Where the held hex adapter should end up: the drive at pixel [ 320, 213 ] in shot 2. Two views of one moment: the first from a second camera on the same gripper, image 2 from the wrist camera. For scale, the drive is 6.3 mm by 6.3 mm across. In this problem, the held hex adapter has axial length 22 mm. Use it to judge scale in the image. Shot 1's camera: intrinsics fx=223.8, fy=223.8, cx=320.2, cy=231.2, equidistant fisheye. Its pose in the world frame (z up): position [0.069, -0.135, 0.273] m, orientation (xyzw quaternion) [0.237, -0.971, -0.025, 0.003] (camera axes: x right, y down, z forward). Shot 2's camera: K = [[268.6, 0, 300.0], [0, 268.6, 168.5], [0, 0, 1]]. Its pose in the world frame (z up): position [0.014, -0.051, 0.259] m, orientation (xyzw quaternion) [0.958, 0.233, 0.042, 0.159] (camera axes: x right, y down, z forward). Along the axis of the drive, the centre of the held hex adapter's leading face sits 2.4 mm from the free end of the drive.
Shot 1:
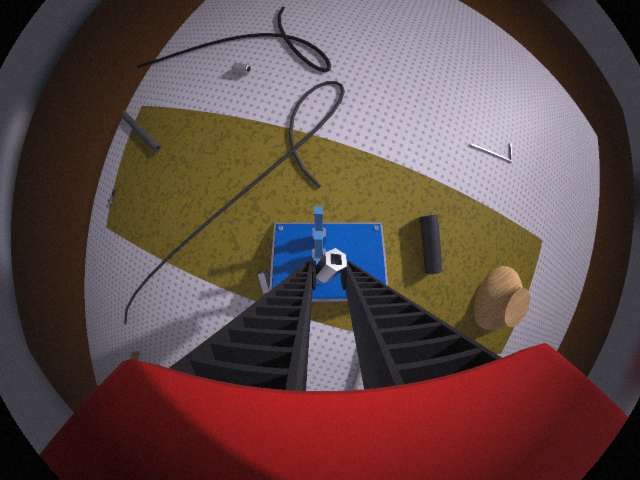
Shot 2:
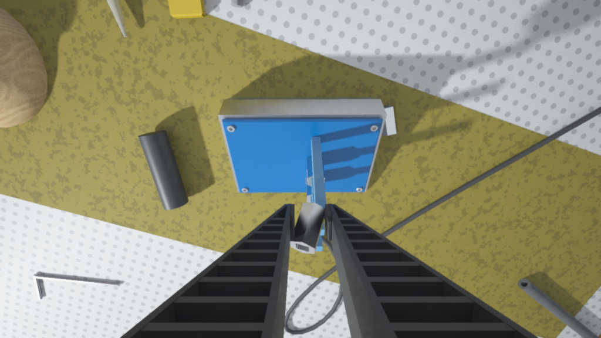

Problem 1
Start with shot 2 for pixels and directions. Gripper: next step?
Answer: Swing the held hex adapter's back end 18.3 degrees right and 7.2 degrees toward the camera, pivoting on its leading end. Shift the held hex adapter 3.3 mm right and 7.6 mm away from the camera. Then push it straight on.
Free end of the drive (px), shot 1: [318, 263]
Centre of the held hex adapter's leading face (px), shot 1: [324, 272]
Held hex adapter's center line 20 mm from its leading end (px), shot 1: [334, 260]
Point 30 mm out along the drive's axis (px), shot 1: [317, 248]
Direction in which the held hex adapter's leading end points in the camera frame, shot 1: [-0.30, 0.50, 0.81]
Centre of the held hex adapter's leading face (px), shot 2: [314, 208]
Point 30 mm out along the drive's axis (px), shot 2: [324, 264]
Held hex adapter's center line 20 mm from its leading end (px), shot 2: [303, 243]
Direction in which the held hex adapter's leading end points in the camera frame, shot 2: [0.30, -0.77, 0.56]
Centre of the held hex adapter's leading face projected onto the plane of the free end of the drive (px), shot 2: [314, 205]
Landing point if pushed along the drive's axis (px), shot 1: [324, 273]
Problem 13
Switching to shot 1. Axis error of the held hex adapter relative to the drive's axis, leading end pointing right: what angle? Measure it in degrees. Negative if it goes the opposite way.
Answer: -17.6
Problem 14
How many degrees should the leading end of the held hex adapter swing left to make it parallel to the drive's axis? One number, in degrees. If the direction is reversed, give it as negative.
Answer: -17.6
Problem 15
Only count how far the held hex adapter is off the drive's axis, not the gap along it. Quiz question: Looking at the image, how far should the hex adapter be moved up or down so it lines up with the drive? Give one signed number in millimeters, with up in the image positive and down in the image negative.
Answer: +7.3 mm
